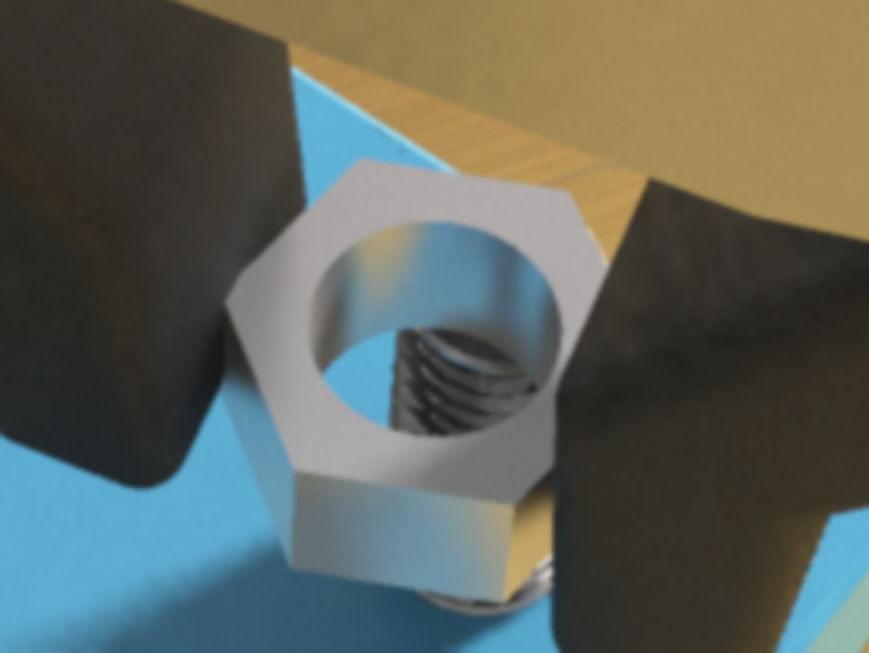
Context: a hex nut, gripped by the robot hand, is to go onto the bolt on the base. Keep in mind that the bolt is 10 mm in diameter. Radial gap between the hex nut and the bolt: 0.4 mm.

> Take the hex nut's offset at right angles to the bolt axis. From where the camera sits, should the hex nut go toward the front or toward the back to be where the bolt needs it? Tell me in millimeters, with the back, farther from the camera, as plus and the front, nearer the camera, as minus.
+8.5 mm
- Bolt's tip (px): (506, 278)
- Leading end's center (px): (427, 431)
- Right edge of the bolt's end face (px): (612, 288)
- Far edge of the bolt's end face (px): (514, 191)
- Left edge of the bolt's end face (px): (401, 268)
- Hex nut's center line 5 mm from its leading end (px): (431, 371)
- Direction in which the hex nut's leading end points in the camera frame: [-0.05, 0.62, 0.78]
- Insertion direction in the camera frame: [-0.05, 0.62, 0.79]
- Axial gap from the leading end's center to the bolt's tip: 0.2 mm
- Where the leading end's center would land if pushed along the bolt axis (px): (426, 434)
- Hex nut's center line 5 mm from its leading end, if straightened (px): (432, 371)
